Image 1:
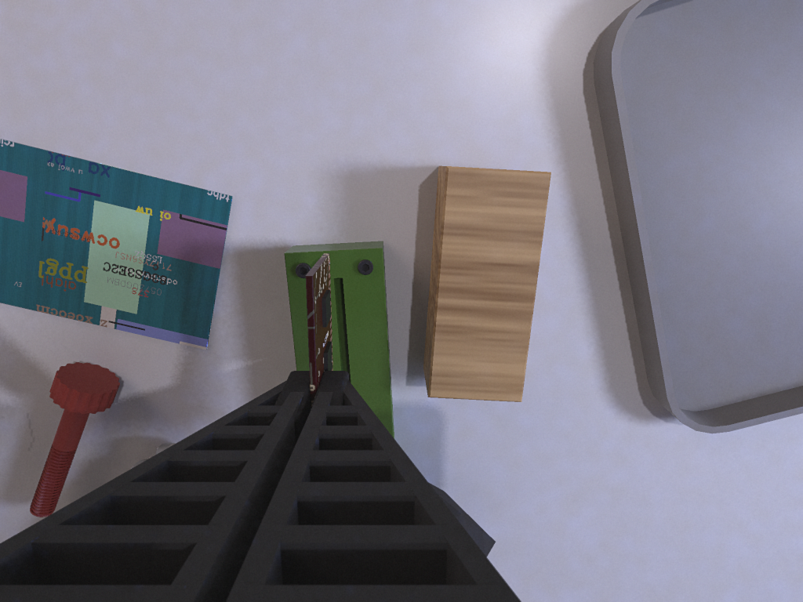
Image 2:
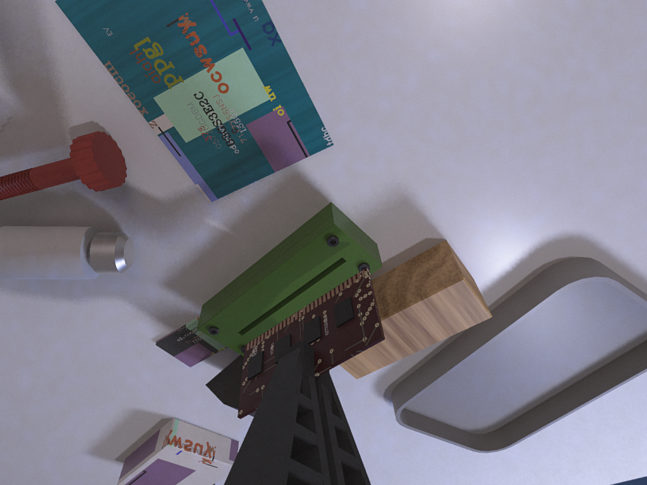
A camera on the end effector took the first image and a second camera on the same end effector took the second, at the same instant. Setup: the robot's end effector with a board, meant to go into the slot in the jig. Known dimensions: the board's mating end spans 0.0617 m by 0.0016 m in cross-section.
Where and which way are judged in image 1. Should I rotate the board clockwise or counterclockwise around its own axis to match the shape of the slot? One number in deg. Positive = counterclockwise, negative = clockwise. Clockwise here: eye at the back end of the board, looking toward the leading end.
3
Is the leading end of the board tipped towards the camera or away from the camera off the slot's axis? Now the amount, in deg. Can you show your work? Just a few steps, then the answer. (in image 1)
If it were straight, the board would be seen about 22° from end-on
It's seen about 21° from end-on
Its back end leans 22 - 21 = 1° towards the camera, so its leading end points away from the camera
So: 1° away
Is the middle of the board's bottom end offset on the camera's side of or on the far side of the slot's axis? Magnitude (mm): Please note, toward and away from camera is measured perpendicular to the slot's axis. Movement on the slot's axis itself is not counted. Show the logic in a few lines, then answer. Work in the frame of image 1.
Image 1: leading end at [330, 359], slot at [345, 373]
Image 2: leading end at [303, 309], slot at [288, 299]
Let g be the gap along the axis, d the offset away from image 1's camera, and s the offset to the right in image 1
s ≈ -5.7 mm
In image 1 it looks -3.1 mm out along the axis: 0.39 g + 0.92 d + 0.04 s = -3.1
In image 2 it looks 3.8 mm out along the axis: 0.71 g + 0.33 d + 0.63 s = 3.8
Solving: g = 14.8 mm, d = -9.4 mm
So: 9.4 mm to the camera's side
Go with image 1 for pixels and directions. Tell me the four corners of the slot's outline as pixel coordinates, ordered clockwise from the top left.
[333, 278], [342, 277], [357, 460], [348, 460]
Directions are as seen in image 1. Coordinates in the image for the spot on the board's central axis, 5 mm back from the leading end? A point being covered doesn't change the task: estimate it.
[328, 365]
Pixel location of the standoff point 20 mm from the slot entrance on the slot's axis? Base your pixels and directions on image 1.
[339, 400]
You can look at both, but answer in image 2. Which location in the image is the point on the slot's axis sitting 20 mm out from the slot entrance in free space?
[287, 335]
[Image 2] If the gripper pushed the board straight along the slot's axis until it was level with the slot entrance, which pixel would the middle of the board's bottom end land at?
[302, 283]
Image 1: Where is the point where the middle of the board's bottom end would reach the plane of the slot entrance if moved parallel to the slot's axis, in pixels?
[335, 342]
